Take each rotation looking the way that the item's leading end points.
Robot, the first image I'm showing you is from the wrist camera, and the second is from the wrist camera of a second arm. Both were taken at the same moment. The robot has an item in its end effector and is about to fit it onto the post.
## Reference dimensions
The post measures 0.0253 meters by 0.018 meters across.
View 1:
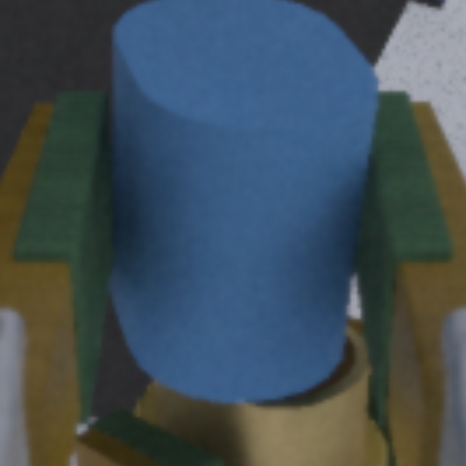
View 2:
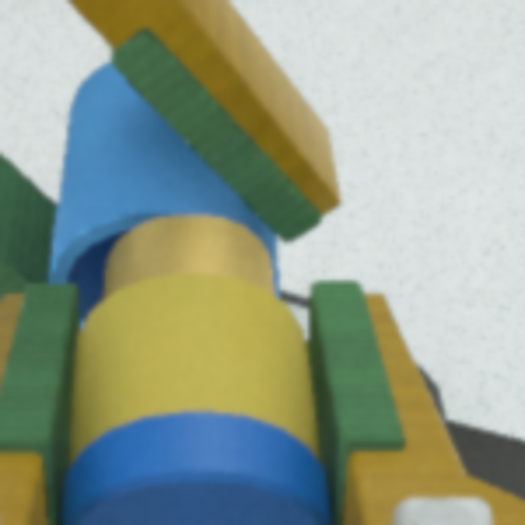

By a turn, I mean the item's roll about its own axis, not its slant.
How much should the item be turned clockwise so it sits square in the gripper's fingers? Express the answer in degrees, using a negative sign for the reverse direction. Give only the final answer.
16
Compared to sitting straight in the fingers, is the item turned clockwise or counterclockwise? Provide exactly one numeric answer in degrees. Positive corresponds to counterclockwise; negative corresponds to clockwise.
16
